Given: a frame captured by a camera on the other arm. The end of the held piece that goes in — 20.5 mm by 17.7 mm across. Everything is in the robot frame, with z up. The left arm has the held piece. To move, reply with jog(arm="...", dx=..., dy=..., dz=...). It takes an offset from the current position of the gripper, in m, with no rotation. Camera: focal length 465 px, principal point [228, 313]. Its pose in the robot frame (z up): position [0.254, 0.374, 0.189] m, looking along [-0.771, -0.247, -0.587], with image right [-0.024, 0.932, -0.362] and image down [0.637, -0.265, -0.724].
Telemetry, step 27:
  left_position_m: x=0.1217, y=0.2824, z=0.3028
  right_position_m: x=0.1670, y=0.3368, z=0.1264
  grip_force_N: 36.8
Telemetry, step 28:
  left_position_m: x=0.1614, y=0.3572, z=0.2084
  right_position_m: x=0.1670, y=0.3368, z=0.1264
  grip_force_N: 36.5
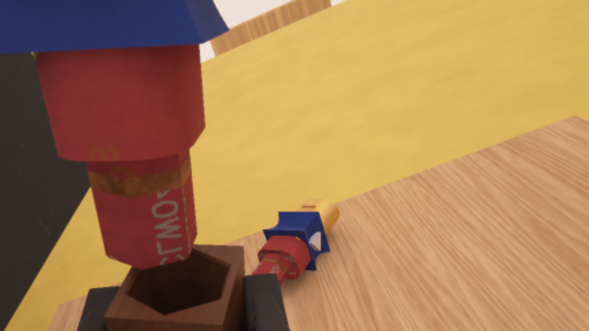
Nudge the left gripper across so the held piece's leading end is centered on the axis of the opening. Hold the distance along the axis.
jog(arm="left", dx=0.0068, dy=0.0055, dz=-0.0019)
